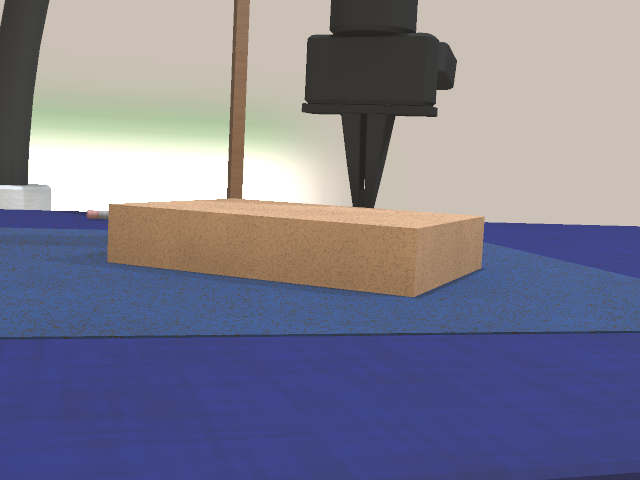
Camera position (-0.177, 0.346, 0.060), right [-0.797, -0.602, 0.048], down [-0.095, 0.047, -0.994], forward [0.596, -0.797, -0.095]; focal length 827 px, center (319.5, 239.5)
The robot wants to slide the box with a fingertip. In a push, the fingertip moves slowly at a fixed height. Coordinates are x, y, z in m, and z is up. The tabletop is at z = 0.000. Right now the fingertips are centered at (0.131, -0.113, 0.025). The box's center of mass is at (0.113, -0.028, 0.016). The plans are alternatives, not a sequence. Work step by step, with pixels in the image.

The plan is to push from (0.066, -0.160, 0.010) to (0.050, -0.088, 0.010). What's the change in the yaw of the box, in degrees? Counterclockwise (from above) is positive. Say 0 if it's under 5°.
Center of mass: (306, 237)
Path: (481, 244) to (452, 253)
Looking along the push, its line passes 0.075 m left of the center of mass.
Pushing on the left turns it clockwise.
Answer: -11

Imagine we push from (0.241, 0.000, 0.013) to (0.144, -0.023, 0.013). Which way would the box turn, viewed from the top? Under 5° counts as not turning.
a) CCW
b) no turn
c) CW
Center of mass: (306, 237)
Path: (121, 226) to (258, 238)
Looking along the push, its line passes 0.001 m left of the center of mass.
That leaves almost no lever to turn it.
Answer: b

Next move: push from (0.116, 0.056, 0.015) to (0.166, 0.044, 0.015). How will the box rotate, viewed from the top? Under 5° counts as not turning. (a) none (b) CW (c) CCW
Center of mass: (306, 237)
Path: (196, 246) to (147, 236)
Looking along the push, its line passes 0.083 m left of the center of mass.
Pushing on the left turns it clockwise.
Answer: b

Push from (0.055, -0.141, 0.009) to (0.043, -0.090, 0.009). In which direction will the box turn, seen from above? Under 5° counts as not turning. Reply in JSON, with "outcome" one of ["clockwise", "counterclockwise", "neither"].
Center of mass: (306, 237)
Path: (484, 249) to (464, 256)
Looking along the push, its line passes 0.082 m left of the center of mass.
Pushing on the left turns it clockwise.
Answer: {"outcome": "clockwise"}

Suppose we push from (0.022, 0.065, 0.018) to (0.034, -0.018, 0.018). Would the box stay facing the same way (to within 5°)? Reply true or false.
Center of mass: (306, 237)
Path: (339, 263) to (416, 249)
Looking along the push, its line passes 0.077 m right of the center of mass.
Pushing on the right turns it counterclockwise.
Answer: false

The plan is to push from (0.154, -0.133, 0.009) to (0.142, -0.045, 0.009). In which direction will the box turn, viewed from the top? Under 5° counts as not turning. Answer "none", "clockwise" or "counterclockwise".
Center of mass: (306, 237)
Path: (351, 234) to (283, 242)
Looking along the push, its line passes 0.027 m right of the center of mass.
Pushing on the right turns it counterclockwise.
Answer: counterclockwise
